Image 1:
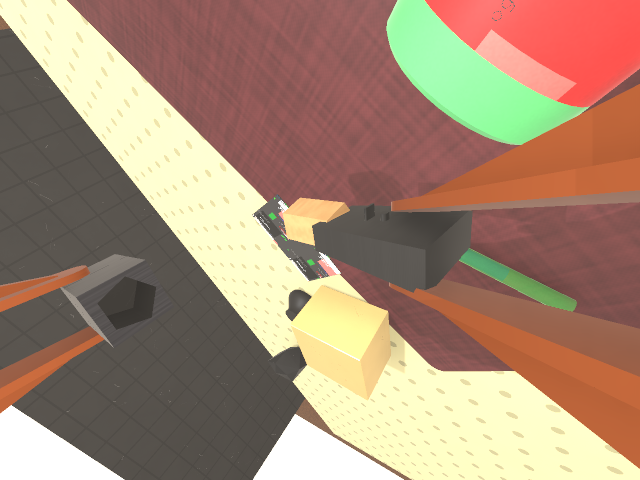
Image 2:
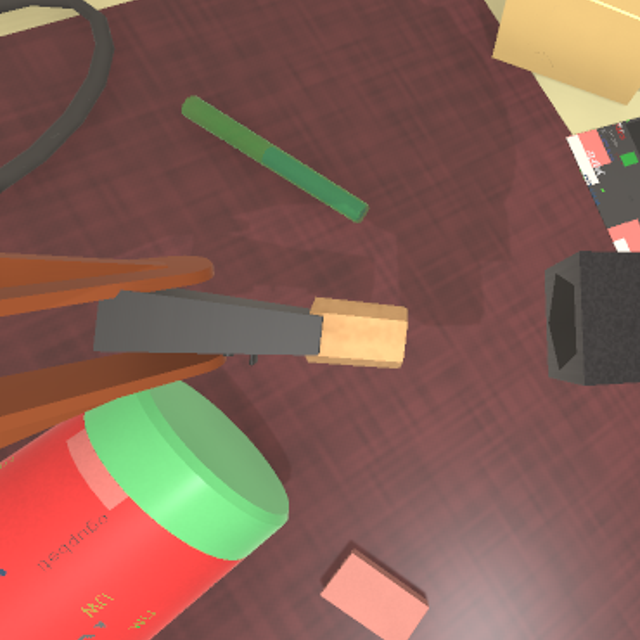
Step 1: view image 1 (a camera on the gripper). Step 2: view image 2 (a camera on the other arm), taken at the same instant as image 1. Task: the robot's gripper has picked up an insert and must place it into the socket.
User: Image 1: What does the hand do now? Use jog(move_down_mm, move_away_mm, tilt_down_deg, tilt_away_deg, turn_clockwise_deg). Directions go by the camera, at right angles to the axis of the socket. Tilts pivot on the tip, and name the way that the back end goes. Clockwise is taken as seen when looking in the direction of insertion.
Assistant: jog(34.8, -43.4, -8, -1, -6)
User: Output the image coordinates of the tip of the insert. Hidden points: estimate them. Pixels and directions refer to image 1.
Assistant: (297,219)
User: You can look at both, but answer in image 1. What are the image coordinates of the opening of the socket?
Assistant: (130,302)
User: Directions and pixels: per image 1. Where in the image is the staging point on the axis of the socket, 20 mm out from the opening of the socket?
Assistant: (154,314)
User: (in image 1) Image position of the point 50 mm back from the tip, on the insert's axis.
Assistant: (425,243)
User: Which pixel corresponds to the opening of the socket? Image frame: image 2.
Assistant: (562,321)
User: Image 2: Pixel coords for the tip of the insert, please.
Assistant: (404,339)
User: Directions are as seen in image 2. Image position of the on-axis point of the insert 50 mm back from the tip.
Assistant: (169,317)
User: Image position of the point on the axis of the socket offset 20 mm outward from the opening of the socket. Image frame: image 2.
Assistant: (435,324)
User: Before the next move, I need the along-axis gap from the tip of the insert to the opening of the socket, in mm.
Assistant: 25.4 mm
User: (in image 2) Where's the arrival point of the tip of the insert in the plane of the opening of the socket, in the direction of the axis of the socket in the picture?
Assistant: (503,335)
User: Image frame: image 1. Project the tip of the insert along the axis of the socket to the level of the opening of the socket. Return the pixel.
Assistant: (256,221)
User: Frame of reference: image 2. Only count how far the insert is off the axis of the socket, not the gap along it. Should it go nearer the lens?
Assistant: Yes
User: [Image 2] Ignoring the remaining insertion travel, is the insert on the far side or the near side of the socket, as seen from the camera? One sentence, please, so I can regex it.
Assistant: It is on the far side.
